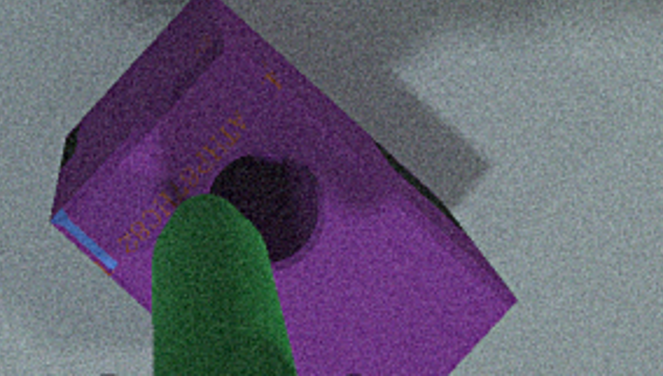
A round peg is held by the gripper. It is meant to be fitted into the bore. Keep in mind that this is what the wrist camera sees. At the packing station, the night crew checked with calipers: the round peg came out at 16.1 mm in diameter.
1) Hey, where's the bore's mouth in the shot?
(263, 210)
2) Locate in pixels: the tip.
(205, 229)
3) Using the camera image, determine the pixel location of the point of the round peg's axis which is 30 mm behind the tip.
(221, 356)
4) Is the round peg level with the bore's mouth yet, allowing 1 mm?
no
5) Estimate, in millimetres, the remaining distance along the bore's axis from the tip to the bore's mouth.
5.0 mm
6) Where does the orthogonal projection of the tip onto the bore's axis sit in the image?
(268, 225)
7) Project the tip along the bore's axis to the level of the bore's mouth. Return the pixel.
(203, 214)
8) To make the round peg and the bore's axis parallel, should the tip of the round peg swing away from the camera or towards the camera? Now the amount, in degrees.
away, 1°
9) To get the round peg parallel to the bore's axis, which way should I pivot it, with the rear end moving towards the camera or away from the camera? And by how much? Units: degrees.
towards, 1°
